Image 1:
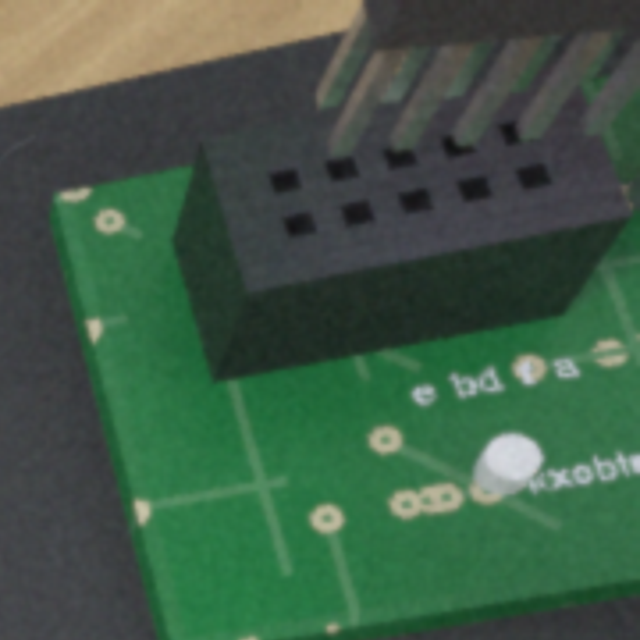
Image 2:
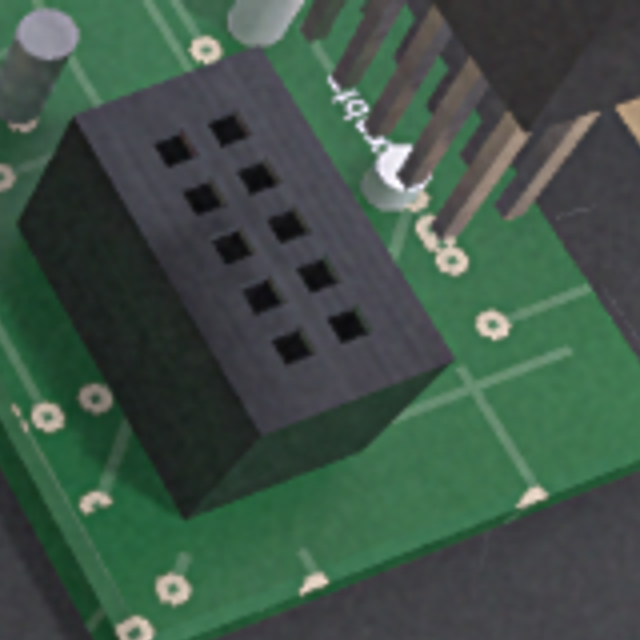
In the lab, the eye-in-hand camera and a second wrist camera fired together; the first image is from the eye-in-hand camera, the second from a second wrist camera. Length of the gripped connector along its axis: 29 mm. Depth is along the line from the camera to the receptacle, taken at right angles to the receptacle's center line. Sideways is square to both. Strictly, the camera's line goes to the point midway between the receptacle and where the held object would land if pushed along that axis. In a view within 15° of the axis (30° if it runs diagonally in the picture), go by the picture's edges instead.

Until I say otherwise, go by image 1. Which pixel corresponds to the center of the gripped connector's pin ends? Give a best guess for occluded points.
(457, 113)
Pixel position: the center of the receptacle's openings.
(409, 176)
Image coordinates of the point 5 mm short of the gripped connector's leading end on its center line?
(500, 44)
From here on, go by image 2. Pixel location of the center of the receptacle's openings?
(260, 234)
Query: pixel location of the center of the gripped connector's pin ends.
(407, 119)
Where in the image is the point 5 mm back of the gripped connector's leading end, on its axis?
(455, 42)
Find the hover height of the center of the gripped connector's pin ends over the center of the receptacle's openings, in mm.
9.3
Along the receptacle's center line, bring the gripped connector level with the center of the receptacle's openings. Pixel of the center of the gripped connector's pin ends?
(319, 231)
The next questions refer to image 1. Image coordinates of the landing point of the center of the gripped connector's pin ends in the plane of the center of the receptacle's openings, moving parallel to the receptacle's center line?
(404, 220)
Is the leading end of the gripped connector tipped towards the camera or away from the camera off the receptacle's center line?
towards
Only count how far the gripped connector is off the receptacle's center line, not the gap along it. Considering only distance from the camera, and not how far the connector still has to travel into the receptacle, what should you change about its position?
Move it farther from the camera
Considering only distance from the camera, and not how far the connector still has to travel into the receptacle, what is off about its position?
It is too close to the camera
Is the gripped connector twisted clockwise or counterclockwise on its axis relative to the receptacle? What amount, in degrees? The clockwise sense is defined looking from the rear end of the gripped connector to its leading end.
4° clockwise
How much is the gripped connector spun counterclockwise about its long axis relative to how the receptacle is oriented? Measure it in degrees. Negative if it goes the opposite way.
-4
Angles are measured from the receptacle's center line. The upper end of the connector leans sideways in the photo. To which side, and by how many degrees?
Right, 5°
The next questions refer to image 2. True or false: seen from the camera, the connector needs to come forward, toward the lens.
True
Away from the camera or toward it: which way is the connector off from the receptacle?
away
